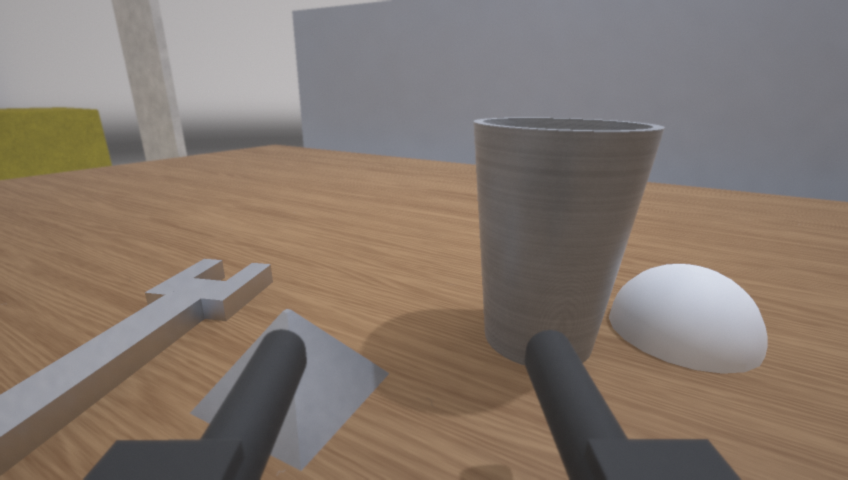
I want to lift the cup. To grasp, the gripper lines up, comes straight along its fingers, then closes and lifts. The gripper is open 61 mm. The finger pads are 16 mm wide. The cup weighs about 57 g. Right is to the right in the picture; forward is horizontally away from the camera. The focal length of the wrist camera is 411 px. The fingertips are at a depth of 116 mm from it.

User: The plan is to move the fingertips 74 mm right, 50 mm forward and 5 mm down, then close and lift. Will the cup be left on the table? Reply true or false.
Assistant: true
